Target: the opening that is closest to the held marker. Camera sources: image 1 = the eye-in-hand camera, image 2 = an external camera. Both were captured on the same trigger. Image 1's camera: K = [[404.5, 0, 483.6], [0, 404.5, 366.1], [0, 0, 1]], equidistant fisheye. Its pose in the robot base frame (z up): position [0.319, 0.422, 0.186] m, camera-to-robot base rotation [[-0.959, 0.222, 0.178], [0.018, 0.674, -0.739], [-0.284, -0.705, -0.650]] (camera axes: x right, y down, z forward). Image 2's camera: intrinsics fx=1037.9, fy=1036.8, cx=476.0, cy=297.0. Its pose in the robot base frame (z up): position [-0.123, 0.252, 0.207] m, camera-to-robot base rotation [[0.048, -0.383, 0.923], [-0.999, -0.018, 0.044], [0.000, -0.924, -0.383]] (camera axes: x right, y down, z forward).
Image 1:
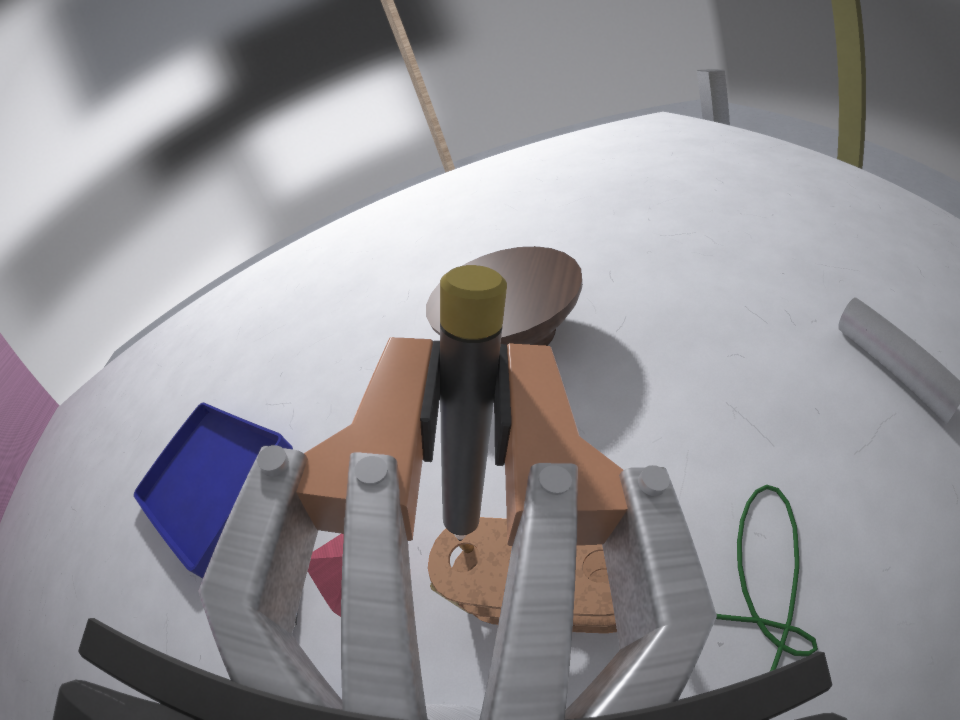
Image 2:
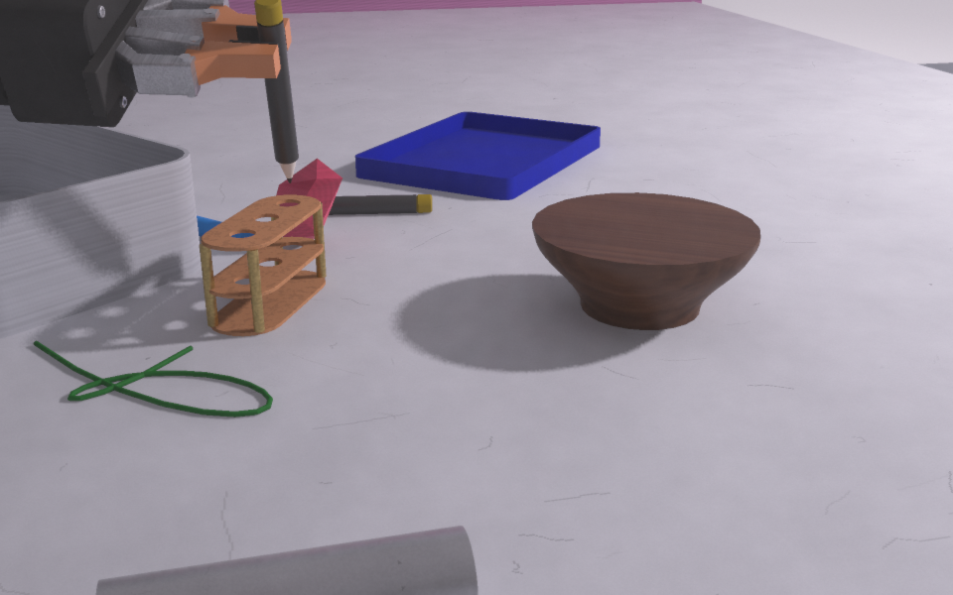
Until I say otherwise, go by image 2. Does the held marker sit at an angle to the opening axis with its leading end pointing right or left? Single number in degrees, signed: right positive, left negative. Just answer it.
2
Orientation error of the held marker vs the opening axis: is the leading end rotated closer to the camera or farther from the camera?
farther
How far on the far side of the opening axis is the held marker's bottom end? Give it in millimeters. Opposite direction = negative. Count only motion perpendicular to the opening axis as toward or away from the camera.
-3.0
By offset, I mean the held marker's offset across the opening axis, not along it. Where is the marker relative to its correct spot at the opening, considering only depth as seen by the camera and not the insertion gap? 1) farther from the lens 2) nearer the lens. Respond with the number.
2
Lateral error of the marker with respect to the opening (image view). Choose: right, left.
Right
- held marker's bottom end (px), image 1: (460, 539)
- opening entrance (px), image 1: (463, 557)
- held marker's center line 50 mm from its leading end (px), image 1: (464, 451)
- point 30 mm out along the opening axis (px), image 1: (431, 524)
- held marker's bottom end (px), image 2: (290, 182)
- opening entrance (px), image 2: (288, 203)
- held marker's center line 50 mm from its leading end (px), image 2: (279, 94)
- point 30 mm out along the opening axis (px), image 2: (284, 143)
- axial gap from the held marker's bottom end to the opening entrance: 11.2 mm
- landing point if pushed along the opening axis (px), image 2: (291, 204)
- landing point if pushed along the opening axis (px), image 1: (470, 551)
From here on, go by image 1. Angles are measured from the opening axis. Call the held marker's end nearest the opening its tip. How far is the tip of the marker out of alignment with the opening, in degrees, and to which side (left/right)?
20 degrees, left
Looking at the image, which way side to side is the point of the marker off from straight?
Left
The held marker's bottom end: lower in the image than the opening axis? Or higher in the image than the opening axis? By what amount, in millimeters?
higher, 2.2 mm
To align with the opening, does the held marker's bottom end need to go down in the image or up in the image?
down
